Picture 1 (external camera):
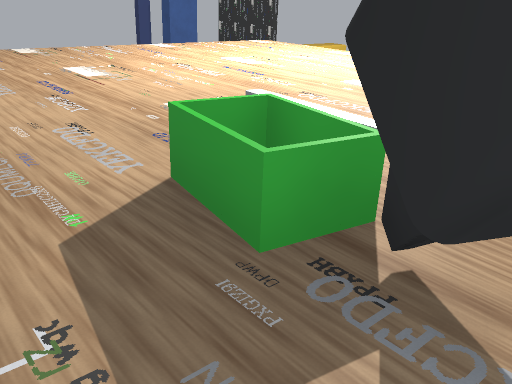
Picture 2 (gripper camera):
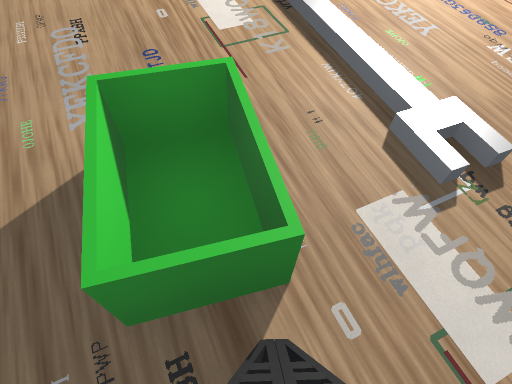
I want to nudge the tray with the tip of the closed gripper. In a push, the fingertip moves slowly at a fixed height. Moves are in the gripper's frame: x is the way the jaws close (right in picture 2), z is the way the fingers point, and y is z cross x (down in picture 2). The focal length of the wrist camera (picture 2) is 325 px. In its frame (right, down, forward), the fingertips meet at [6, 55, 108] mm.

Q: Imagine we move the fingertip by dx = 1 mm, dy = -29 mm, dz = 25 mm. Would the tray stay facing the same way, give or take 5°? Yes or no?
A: No

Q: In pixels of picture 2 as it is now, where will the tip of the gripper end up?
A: [270, 252]

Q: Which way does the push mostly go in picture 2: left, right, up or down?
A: up

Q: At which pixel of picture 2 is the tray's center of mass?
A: [187, 183]

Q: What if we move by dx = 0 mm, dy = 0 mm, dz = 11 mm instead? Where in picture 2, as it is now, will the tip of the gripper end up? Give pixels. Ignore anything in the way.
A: [271, 339]

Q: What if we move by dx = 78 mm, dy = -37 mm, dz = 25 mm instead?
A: [459, 228]
